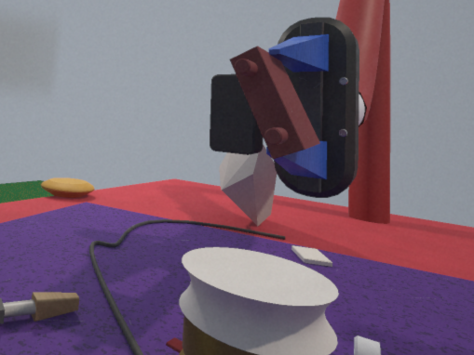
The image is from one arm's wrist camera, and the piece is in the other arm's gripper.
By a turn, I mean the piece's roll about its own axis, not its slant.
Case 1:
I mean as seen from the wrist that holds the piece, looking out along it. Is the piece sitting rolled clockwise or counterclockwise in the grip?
Clockwise
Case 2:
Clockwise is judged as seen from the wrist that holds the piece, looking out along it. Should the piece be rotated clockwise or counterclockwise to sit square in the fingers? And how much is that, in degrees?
24° counterclockwise
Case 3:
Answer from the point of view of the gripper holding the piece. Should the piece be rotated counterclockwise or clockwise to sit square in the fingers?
Counterclockwise
